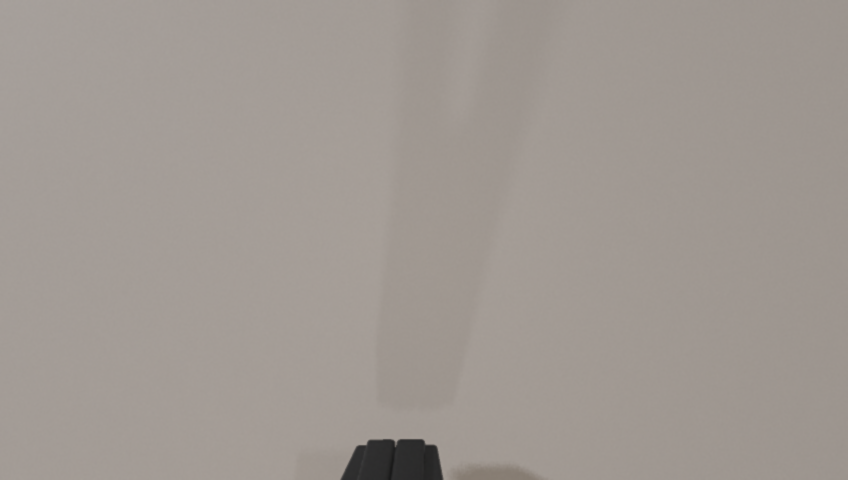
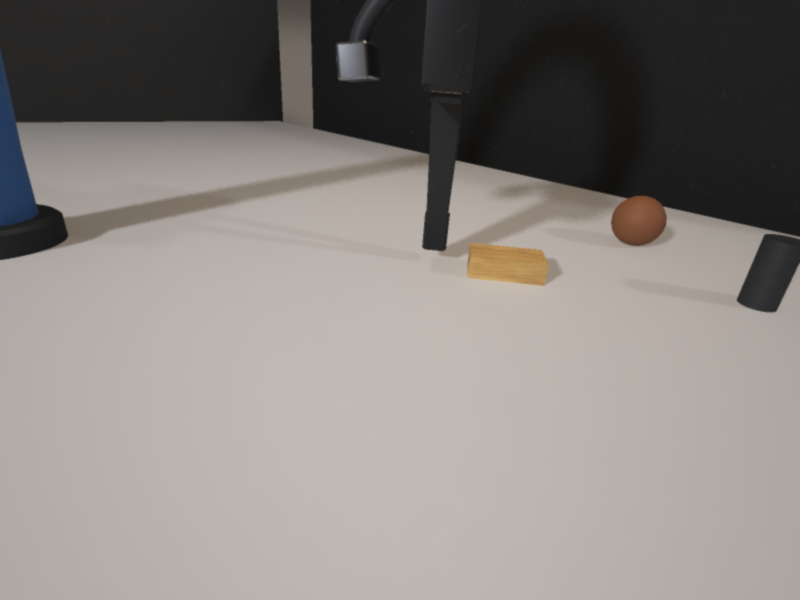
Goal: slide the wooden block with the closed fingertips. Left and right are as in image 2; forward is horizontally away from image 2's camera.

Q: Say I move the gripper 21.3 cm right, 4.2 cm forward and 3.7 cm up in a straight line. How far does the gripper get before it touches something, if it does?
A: About 2.1 cm
